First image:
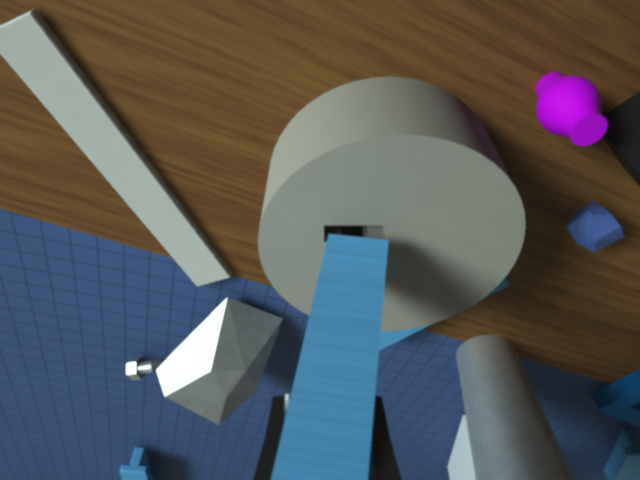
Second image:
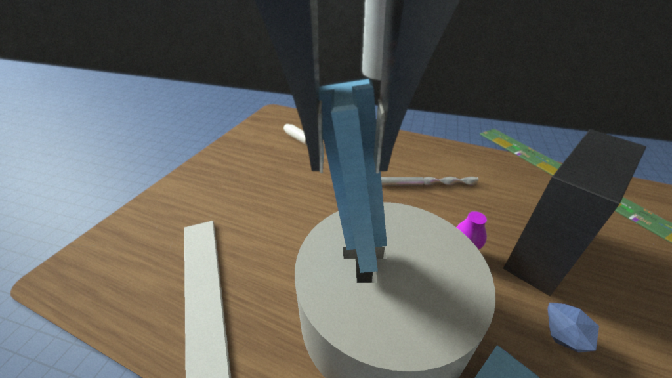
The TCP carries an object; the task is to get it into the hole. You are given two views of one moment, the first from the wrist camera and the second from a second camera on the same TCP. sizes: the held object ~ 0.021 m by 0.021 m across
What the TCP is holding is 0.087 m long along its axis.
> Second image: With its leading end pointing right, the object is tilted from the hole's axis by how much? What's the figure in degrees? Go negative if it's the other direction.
9
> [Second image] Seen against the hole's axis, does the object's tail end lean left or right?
Left
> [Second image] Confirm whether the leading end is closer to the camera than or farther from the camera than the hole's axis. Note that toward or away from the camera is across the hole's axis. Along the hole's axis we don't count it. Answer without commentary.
Farther
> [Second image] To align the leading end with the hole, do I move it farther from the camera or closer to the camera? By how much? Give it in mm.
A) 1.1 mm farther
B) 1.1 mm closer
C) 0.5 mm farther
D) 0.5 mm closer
B
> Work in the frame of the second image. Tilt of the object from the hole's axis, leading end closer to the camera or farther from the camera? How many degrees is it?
1° farther
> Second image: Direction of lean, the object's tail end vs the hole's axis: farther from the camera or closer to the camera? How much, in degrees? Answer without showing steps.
1° closer
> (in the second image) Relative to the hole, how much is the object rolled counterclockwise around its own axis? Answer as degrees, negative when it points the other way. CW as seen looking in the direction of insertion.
0
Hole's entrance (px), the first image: x=354, y=248
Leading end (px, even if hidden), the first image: x=357, y=256
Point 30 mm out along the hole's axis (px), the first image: x=358, y=311
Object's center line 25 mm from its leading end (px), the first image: x=349, y=309
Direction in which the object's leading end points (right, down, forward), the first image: [0.16, -0.66, 0.73]
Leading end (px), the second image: x=367, y=256
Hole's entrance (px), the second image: x=365, y=263
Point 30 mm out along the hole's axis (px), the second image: x=369, y=223
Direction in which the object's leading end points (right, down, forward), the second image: [0.16, 0.77, 0.62]
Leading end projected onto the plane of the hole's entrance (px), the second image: x=367, y=262
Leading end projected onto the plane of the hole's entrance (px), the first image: x=356, y=246
